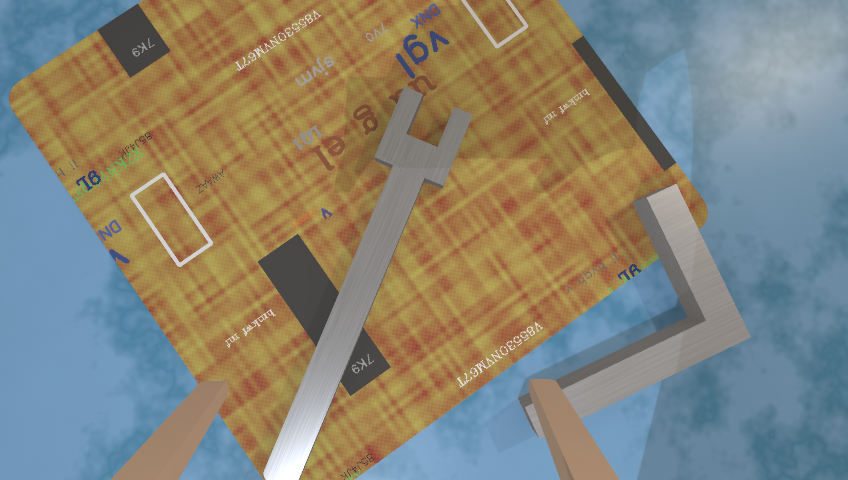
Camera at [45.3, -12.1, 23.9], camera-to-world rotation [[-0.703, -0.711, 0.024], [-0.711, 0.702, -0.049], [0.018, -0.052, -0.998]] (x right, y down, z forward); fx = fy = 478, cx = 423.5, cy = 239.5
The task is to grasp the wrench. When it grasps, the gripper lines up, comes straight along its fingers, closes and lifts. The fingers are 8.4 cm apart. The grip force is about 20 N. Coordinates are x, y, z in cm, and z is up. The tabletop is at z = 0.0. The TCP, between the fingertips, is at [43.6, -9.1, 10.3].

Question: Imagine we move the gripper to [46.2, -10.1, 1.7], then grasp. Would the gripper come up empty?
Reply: Yes
